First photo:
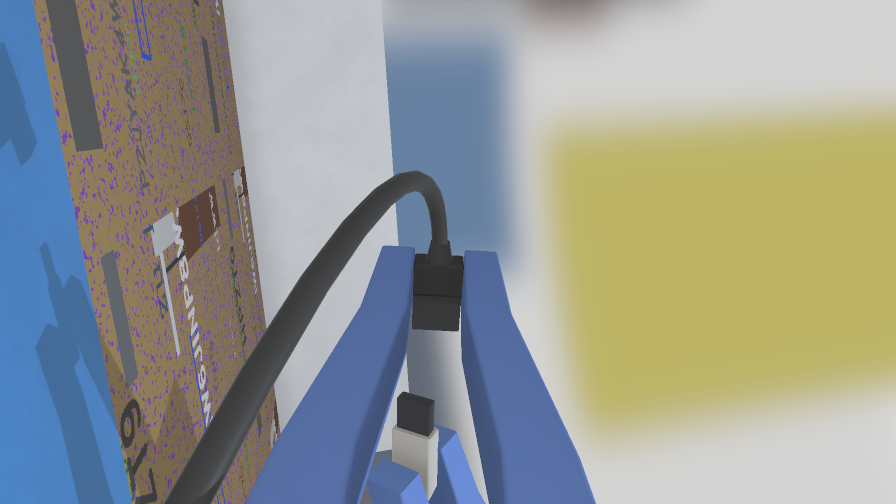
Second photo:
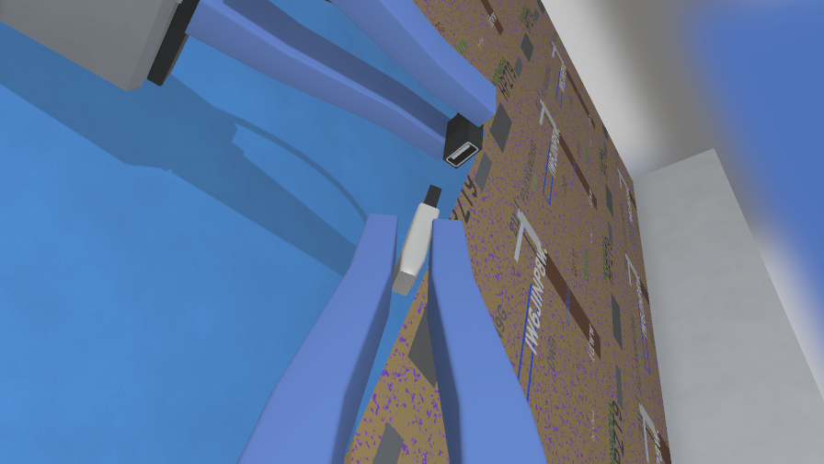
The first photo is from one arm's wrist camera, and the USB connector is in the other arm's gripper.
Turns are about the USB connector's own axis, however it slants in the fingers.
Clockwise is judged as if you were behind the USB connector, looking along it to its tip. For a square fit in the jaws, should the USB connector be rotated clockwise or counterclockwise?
counterclockwise

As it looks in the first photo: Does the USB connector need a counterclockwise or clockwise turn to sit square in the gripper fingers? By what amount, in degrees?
14 degrees clockwise

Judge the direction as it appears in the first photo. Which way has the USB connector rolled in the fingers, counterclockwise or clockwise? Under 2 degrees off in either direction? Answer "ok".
counterclockwise

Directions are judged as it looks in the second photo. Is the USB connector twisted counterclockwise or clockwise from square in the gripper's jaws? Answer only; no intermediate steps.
clockwise

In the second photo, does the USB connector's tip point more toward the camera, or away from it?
away
